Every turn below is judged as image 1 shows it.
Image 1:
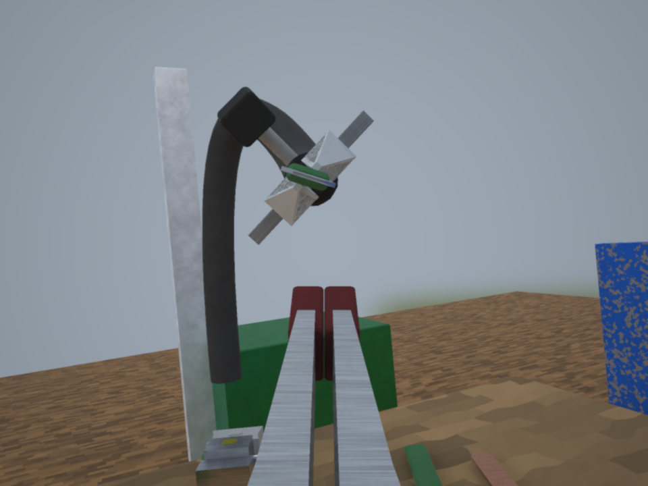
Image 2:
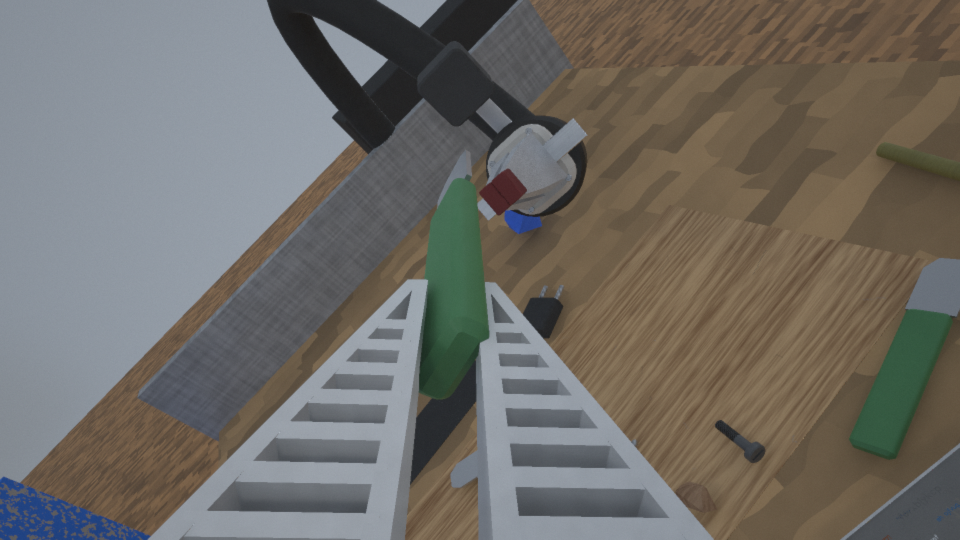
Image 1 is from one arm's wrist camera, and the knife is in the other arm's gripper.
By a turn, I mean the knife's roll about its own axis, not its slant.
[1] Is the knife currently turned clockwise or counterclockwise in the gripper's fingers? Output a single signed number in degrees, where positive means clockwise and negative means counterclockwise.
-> -26
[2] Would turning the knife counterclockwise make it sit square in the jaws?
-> No
